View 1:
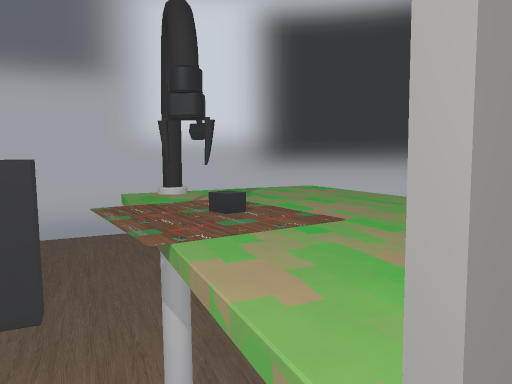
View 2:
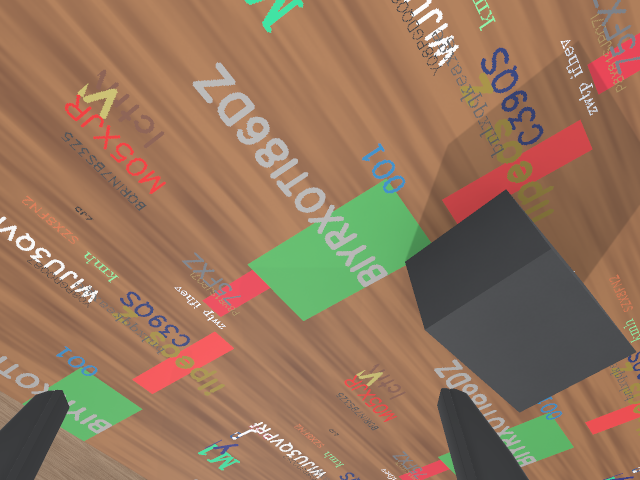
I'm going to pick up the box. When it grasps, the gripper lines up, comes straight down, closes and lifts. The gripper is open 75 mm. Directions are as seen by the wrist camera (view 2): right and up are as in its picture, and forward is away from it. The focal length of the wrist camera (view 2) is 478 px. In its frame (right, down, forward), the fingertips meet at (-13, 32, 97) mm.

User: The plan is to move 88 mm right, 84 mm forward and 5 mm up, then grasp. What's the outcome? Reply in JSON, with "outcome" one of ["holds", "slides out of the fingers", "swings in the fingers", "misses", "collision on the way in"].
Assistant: {"outcome": "holds"}
